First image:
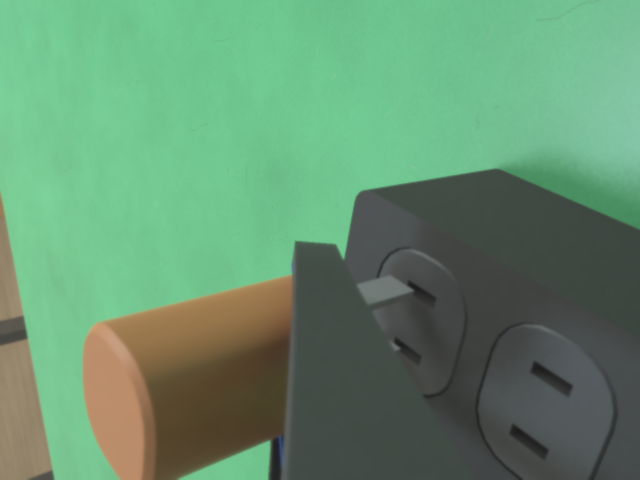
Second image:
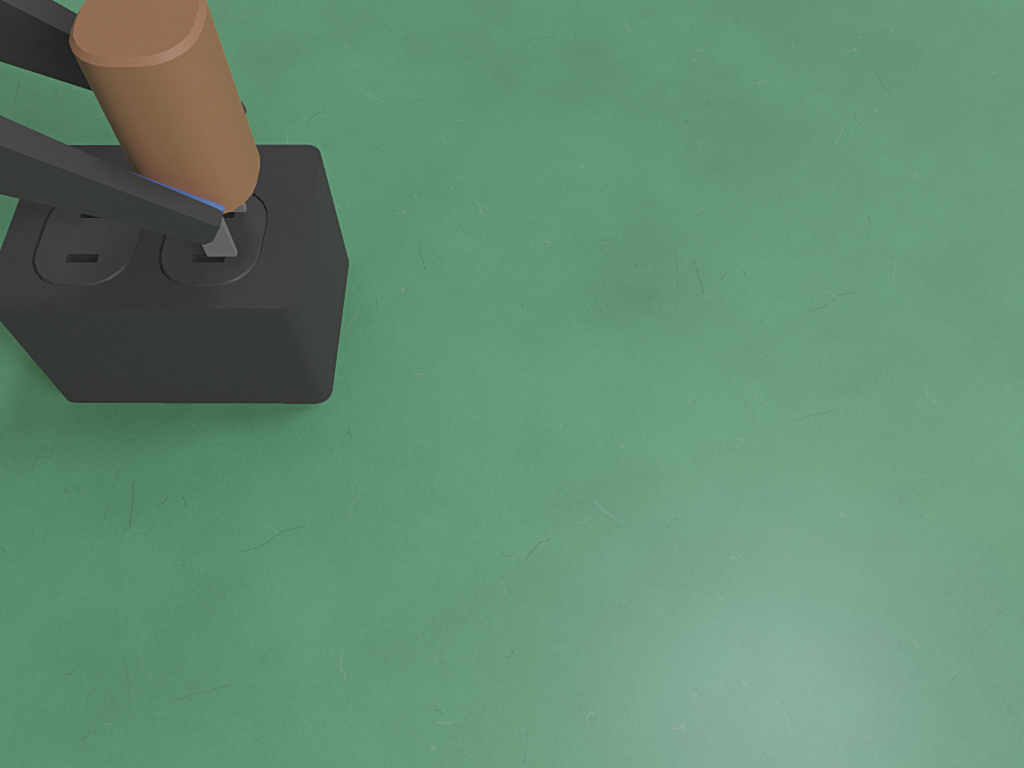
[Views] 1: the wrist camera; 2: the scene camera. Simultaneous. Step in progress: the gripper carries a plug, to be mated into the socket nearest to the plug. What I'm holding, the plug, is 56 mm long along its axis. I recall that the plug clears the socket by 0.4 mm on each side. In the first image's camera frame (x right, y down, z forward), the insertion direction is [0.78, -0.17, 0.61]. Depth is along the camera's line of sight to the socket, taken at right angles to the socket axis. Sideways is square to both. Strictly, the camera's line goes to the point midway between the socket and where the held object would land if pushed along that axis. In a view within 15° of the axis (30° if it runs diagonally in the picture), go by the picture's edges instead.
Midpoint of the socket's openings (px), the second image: x=213, y=235
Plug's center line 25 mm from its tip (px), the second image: x=193, y=150
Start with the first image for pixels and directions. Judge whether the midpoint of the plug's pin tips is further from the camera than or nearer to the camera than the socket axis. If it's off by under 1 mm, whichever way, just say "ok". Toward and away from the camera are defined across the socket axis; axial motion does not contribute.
Further
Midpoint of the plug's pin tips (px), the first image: x=396, y=315
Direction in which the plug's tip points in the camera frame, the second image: [0.02, 0.52, 0.86]
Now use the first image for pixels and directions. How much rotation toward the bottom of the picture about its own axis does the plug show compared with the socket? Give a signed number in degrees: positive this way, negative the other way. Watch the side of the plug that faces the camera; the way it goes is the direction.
0
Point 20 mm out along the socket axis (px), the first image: x=332, y=351
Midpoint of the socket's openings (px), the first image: x=413, y=323
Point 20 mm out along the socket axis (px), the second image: x=185, y=172
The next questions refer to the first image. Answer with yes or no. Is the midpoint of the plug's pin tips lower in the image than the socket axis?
No
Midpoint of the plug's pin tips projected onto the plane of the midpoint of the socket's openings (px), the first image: x=400, y=313
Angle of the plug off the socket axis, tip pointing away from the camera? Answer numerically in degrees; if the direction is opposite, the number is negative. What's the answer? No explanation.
0
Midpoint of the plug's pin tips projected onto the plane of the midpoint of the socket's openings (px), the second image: x=229, y=236
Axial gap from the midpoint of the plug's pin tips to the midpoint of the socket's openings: 1.3 mm
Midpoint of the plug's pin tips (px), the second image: x=227, y=232
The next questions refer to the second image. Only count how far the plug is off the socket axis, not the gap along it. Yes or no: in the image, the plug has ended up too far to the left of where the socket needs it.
No
